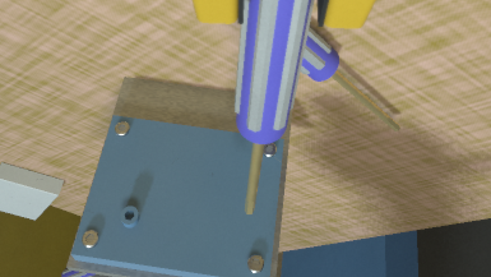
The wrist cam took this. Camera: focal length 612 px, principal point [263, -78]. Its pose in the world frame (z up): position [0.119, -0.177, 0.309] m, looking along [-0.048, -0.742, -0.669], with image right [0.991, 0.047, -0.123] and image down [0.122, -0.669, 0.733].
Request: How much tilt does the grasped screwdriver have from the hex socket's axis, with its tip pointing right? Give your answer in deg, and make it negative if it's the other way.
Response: -2.8
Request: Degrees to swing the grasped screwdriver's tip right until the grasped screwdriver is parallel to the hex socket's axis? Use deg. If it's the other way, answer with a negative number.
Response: 2.8
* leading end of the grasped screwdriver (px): [249, 210]
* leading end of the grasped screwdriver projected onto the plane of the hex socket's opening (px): [247, 232]
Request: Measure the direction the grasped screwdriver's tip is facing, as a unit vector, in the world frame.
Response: [-0.02, -1.00, 0.10]
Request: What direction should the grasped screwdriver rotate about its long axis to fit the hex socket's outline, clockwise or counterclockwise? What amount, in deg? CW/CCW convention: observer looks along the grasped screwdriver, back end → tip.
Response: Hard to tell from this view: probably between 11.0° clockwise and 21.0° counterclockwise. I'd look again from closer, or from another side.
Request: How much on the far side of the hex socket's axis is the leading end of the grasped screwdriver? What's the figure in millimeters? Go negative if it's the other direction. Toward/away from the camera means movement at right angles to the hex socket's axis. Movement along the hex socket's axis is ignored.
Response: -15.2
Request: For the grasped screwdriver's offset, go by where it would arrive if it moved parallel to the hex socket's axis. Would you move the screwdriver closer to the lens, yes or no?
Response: No
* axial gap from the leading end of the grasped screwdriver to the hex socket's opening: 24.7 mm
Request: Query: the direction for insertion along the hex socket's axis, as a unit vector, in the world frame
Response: [0.00, -1.00, 0.00]
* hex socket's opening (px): [129, 215]
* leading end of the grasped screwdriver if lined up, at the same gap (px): [120, 191]
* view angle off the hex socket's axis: 18.4°
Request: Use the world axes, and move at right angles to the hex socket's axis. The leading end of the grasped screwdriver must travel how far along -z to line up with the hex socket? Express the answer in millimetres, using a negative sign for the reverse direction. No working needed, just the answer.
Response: -0.2
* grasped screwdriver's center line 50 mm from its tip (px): [259, 134]
